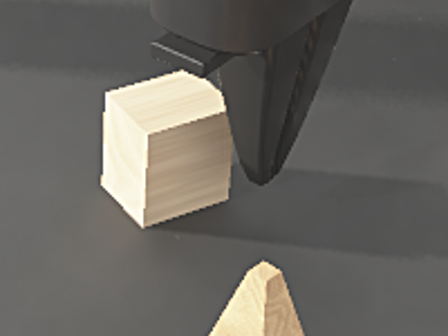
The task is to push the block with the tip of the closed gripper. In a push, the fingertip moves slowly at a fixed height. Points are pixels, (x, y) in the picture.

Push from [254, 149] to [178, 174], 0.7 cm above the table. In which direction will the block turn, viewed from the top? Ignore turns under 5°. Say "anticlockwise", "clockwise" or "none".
none
